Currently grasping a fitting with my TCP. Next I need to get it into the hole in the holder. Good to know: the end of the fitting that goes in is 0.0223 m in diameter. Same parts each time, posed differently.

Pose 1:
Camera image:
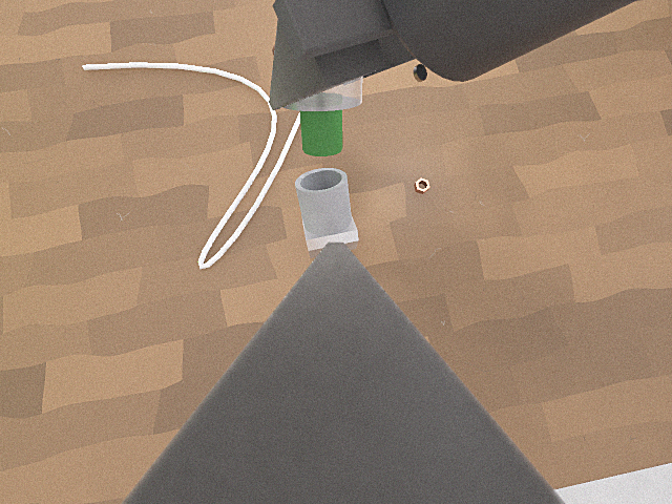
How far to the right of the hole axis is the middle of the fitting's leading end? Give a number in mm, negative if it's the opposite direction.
3.7
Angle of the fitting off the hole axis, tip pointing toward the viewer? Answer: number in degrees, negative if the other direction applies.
4
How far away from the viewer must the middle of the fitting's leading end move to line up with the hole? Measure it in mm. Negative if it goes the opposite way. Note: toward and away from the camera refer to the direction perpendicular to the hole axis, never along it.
5.2
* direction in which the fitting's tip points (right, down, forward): [0.02, 0.82, 0.57]
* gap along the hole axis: 19.9 mm

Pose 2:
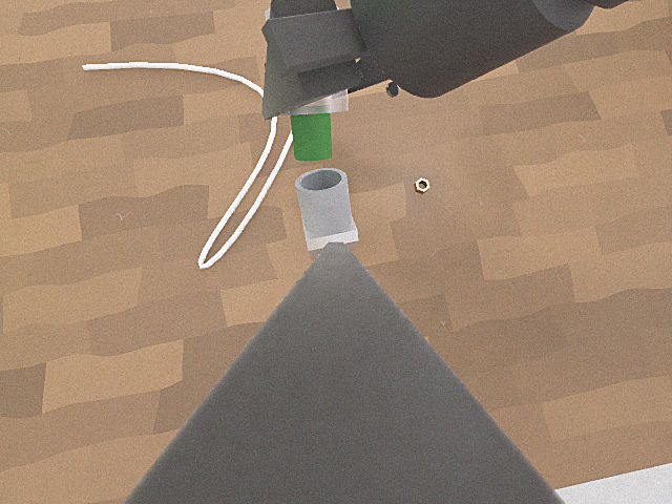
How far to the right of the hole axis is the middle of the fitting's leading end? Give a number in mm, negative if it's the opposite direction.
-2.1
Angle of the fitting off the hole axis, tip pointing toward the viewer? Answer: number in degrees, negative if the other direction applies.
13
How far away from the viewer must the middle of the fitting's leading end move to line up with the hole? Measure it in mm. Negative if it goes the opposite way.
-2.5
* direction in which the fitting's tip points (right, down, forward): [0.05, 0.90, 0.43]
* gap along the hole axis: 13.4 mm

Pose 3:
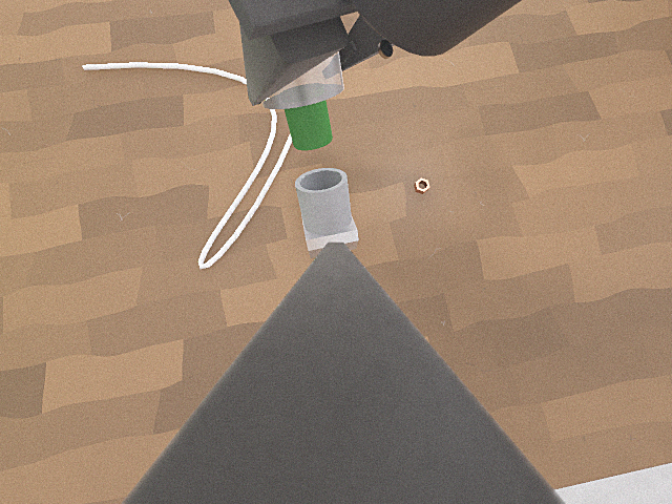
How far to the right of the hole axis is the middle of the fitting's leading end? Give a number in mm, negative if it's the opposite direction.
-0.8
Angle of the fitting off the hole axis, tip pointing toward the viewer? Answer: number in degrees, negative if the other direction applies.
1
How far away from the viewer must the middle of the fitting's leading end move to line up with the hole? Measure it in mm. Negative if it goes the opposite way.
2.5
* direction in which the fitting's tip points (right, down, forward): [0.17, 0.77, 0.61]
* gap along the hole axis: 23.9 mm

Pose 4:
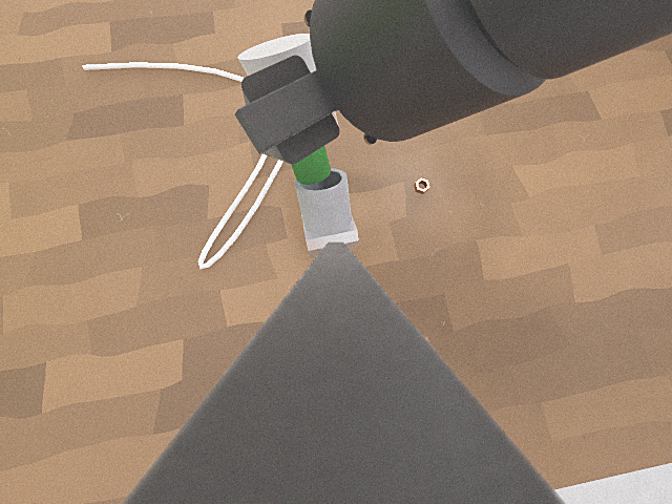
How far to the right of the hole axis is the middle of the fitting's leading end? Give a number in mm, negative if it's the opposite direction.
-3.8
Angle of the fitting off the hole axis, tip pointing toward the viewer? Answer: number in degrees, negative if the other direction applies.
-3
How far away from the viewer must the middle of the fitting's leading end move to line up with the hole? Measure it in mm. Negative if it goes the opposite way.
-5.3
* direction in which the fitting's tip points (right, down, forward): [0.21, 0.71, 0.67]
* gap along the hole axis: 1.4 mm

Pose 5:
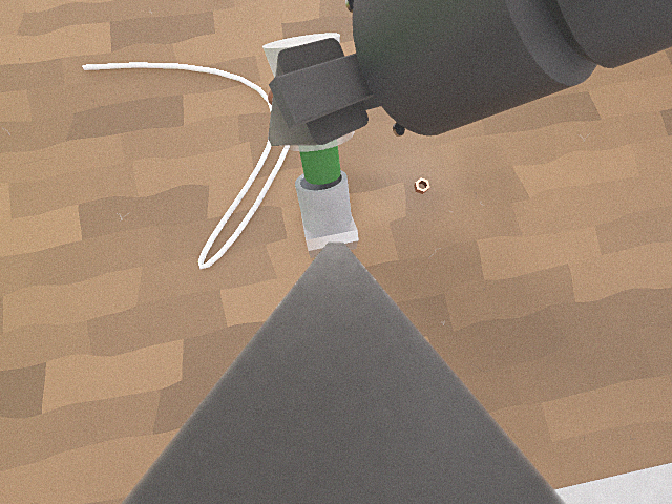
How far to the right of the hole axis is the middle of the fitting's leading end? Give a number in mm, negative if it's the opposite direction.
1.7
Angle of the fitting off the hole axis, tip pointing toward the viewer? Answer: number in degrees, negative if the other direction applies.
0
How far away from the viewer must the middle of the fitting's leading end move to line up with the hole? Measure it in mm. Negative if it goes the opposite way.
-1.2
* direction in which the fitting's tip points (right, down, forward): [0.12, 0.77, 0.63]
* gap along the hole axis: 1.5 mm
